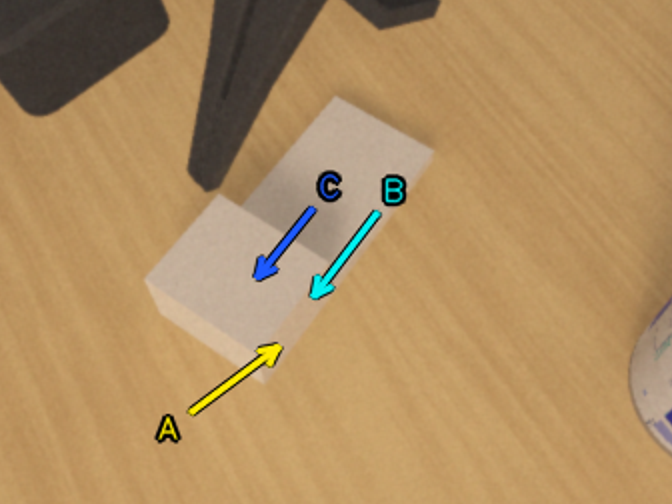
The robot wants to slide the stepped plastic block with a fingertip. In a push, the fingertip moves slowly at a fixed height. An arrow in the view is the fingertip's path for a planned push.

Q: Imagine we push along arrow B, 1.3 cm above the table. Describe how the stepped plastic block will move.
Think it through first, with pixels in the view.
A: The push goes from (376, 213) to (314, 295).
In the view, it goes mostly down.
The center of mass is at (272, 255).
The push's line passes right of the center of mass.
Pushing down, right of the center of mass, turns it clockwise.
Answer: It slides, and turns clockwise by about 10° (seen from above).
